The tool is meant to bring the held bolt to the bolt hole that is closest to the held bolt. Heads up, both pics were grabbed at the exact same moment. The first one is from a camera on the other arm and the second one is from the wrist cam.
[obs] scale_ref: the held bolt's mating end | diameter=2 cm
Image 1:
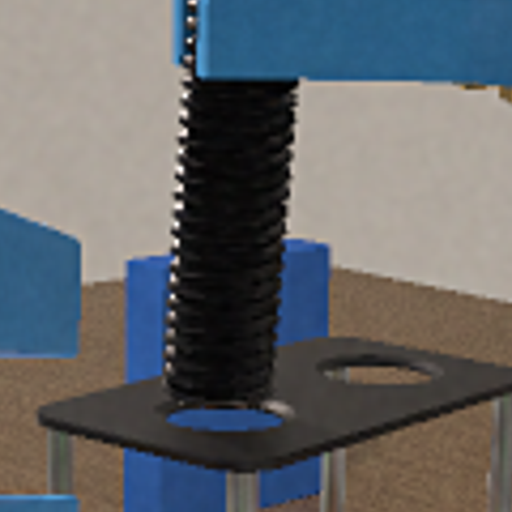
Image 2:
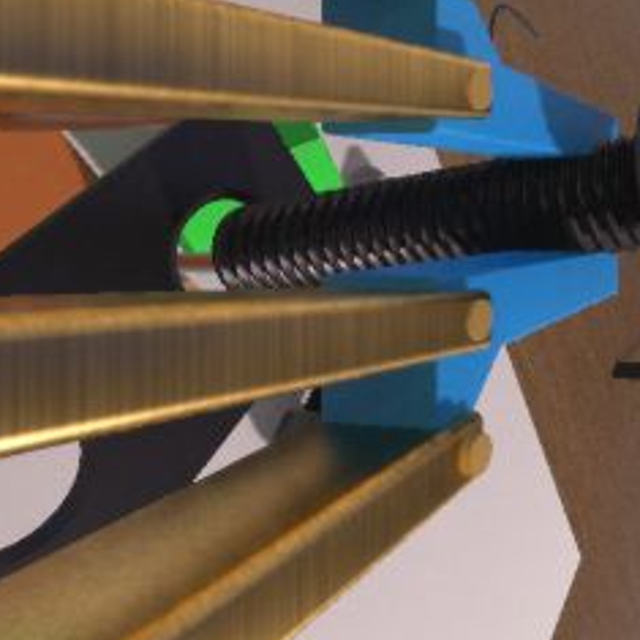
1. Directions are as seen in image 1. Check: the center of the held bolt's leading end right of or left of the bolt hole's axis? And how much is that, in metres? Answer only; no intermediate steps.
Left, 0.0014 m
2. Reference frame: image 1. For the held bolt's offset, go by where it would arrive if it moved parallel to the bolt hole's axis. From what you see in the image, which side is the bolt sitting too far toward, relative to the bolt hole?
The left
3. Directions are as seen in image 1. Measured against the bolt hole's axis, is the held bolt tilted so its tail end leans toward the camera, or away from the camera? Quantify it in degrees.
Toward, 8°
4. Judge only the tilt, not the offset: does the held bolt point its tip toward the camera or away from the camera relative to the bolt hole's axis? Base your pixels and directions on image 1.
Away
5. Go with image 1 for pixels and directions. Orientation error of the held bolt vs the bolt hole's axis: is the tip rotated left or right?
Left
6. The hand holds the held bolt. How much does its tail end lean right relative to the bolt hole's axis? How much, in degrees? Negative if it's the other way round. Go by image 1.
3
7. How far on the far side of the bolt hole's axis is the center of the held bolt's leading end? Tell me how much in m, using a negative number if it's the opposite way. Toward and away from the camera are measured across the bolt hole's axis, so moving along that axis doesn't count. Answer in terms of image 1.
-0.0002
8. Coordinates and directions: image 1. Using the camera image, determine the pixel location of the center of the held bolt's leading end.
(217, 390)
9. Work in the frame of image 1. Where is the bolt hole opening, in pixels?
(224, 412)
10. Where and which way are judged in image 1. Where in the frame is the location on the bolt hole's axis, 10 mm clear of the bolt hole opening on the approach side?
(225, 355)
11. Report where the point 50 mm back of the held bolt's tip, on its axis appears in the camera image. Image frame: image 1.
(238, 109)
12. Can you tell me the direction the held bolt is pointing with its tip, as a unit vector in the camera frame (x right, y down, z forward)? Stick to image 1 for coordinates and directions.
[-0.10, 0.92, 0.38]
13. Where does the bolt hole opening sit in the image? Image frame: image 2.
(231, 254)
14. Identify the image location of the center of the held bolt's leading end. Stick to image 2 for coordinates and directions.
(255, 254)
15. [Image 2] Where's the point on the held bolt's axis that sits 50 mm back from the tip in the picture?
(488, 216)
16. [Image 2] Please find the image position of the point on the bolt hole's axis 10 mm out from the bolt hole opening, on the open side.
(276, 254)
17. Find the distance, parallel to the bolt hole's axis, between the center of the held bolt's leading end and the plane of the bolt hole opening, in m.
0.0039 m
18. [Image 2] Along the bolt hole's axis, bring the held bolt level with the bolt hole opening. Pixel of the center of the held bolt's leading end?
(238, 254)
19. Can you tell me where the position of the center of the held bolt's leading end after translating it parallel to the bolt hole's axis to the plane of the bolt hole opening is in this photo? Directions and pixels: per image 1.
(216, 412)
